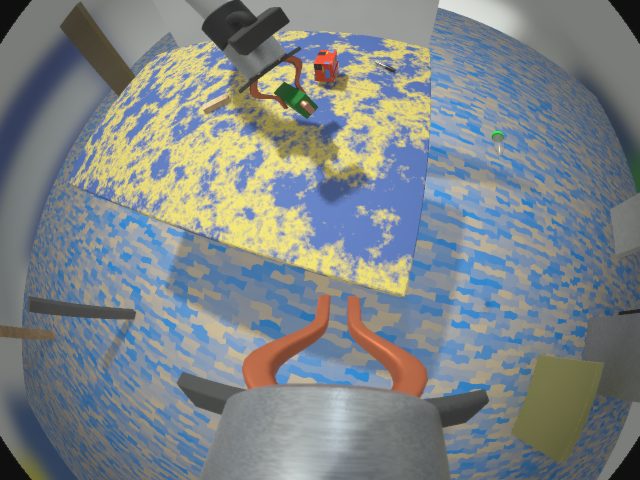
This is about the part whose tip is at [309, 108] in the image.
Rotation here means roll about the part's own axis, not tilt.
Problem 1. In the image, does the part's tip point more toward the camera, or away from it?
Toward
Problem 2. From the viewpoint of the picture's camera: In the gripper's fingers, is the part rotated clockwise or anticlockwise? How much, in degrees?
Anticlockwise, 12°
